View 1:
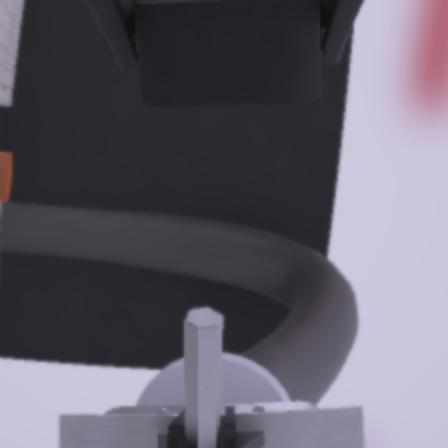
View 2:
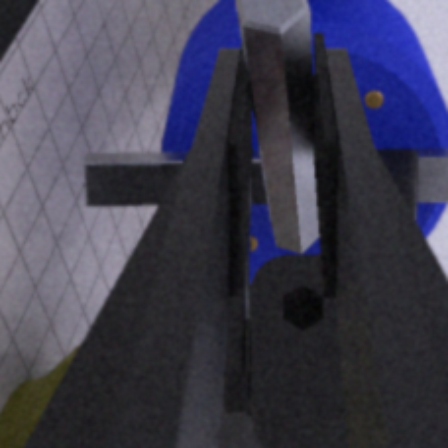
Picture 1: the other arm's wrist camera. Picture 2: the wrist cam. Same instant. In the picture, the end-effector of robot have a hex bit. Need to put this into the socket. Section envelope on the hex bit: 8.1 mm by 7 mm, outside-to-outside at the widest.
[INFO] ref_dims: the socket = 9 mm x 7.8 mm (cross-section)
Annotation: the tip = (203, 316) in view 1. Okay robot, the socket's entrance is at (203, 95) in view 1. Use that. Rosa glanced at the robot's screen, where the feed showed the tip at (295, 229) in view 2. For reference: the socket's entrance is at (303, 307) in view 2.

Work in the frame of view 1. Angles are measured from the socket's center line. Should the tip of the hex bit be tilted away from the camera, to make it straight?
Yes
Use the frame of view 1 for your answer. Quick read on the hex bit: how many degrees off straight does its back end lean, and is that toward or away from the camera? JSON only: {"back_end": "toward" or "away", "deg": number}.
{"back_end": "away", "deg": 9}
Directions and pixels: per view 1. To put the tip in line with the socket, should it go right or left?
Right
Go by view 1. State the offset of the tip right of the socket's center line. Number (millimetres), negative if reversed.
-2.0
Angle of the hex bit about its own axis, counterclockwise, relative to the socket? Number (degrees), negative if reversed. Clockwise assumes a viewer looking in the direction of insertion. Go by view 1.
+12
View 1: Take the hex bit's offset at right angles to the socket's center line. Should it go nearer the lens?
Yes
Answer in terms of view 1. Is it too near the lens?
No
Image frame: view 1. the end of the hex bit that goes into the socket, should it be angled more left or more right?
left
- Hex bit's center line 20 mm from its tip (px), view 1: (203, 391)
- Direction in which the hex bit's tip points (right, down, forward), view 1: [0.01, -0.91, -0.41]
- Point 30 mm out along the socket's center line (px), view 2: (306, 229)
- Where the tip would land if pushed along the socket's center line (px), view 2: (291, 350)
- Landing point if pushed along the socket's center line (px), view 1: (191, 89)
